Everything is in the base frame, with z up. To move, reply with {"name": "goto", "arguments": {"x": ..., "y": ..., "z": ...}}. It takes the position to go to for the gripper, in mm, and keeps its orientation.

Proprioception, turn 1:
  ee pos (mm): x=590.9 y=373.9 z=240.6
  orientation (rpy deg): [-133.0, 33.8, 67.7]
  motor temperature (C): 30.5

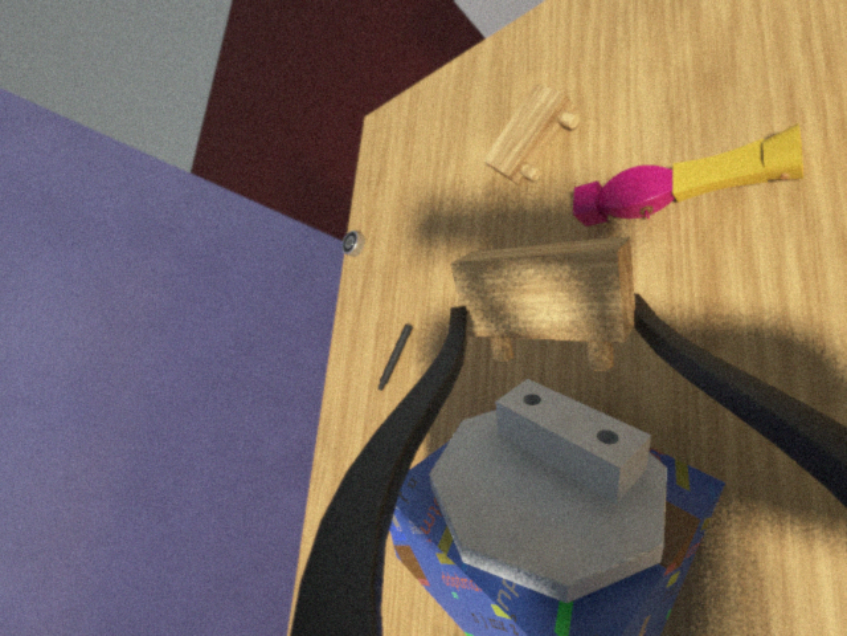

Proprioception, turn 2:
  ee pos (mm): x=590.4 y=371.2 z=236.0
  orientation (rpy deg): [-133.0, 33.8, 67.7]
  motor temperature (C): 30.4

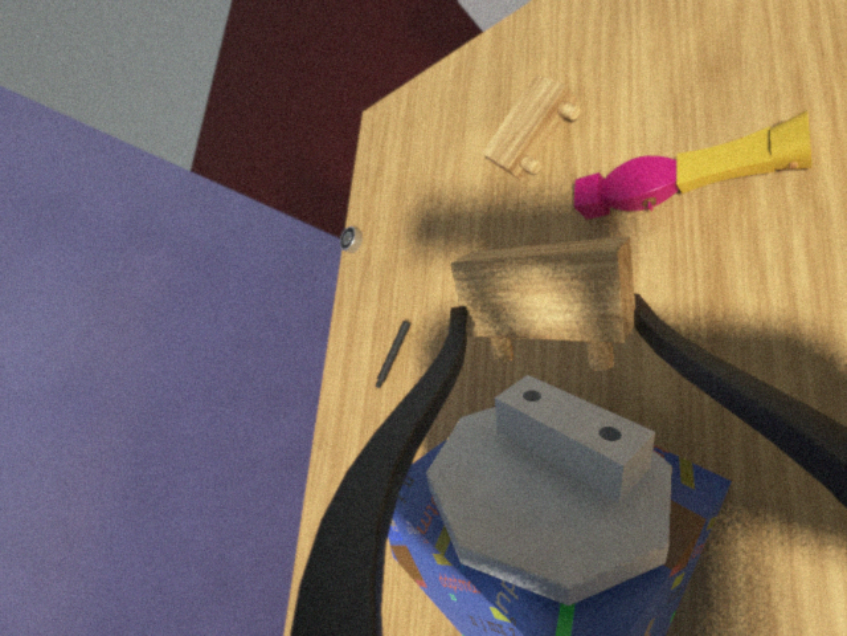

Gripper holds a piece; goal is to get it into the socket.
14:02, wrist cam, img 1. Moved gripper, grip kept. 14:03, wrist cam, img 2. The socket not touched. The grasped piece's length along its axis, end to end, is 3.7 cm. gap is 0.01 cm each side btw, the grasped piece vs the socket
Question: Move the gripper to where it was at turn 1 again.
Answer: {"name": "goto", "arguments": {"x": 590.9, "y": 373.9, "z": 240.6}}
